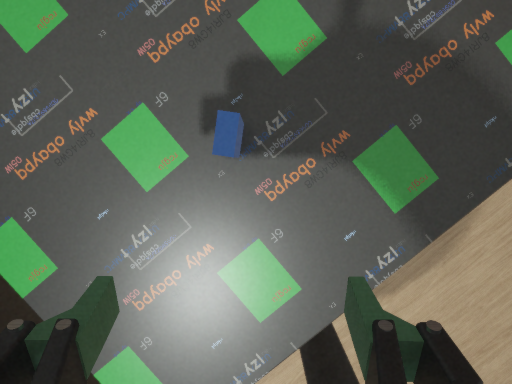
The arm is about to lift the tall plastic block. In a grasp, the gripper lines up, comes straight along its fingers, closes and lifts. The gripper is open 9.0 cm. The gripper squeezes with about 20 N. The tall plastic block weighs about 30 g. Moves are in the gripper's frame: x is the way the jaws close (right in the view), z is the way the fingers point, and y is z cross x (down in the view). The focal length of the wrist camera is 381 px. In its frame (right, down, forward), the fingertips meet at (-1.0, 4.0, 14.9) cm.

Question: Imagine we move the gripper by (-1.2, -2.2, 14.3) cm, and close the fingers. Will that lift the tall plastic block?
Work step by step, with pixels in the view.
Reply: Open fingertips: (162, 134) and (289, 134)
Their height above the table: 6.0 cm
Way in: clear.
The fingers overlap it by 2.5 cm from their tips.
Width at the pads: 1.7 cm
Once gripped, the pads press on it head-on.
Weight: about 30 g
Center of mass: (230, 137)
The pads can hold that.
Answer: Yes
